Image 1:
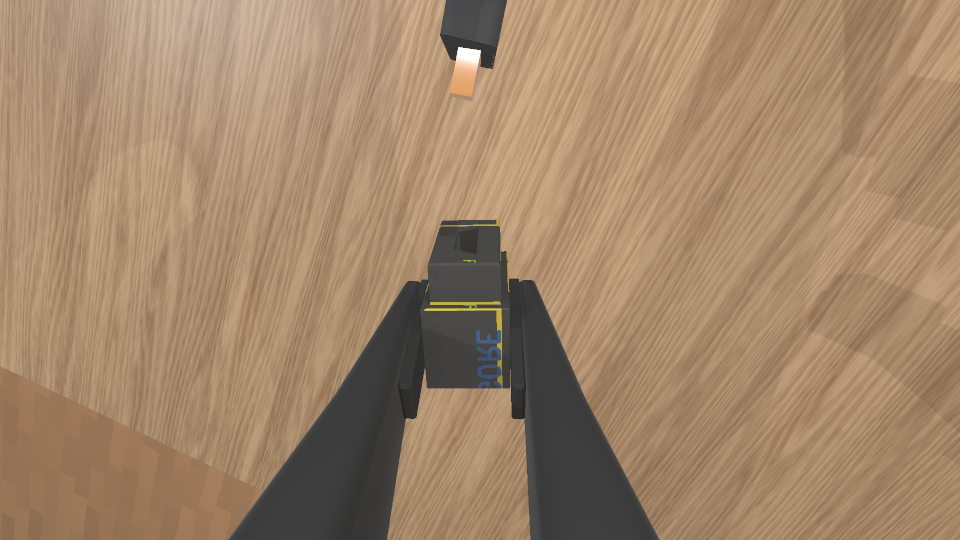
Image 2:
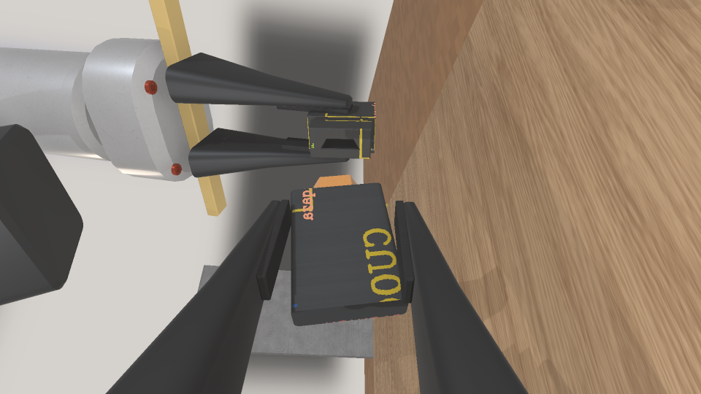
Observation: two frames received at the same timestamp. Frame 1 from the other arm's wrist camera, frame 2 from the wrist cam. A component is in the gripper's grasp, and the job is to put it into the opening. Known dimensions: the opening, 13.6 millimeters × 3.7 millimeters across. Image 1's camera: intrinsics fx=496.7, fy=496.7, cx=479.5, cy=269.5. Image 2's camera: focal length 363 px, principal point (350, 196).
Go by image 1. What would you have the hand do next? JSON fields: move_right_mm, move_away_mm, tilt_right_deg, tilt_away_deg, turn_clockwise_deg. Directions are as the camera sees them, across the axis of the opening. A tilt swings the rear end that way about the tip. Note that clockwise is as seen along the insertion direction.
{"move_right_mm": 0.0, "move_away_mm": 0.0, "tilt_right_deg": -14, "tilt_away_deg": -8, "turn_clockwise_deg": 1}
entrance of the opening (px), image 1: (467, 239)
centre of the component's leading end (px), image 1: (462, 97)
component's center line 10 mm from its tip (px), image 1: (474, 31)
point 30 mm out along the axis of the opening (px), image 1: (460, 60)
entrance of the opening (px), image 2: (340, 144)
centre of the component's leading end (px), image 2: (334, 179)
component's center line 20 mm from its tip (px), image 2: (341, 231)
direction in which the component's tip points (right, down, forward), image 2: [-0.11, -0.73, 0.67]
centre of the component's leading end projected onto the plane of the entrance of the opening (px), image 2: (340, 144)
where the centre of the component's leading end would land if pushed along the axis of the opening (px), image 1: (467, 239)
